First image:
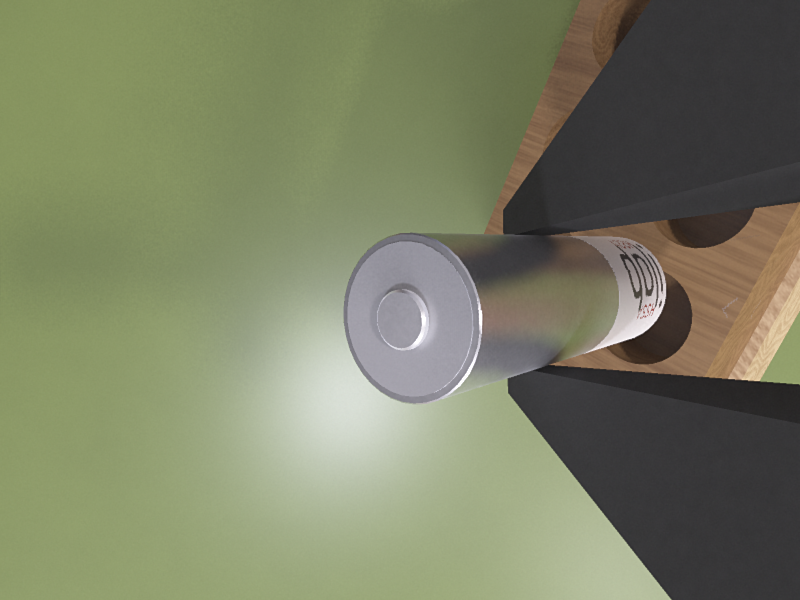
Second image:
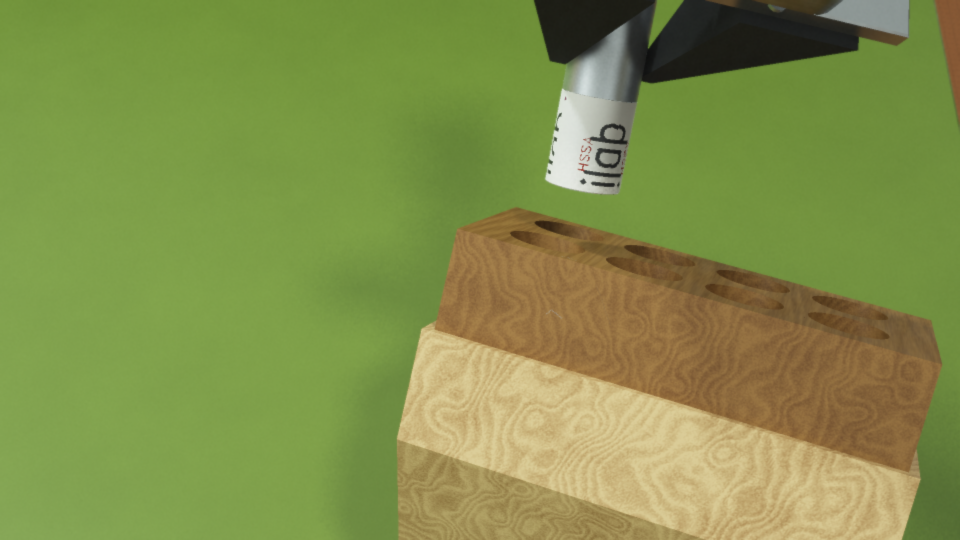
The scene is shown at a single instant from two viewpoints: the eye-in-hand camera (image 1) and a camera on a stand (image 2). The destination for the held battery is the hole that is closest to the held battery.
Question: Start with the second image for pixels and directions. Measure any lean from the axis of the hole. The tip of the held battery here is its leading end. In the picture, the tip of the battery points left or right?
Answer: right
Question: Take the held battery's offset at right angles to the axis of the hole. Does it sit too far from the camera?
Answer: Yes.
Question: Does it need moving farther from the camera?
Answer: No.
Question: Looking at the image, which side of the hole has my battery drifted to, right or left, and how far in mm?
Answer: Right, 6 mm
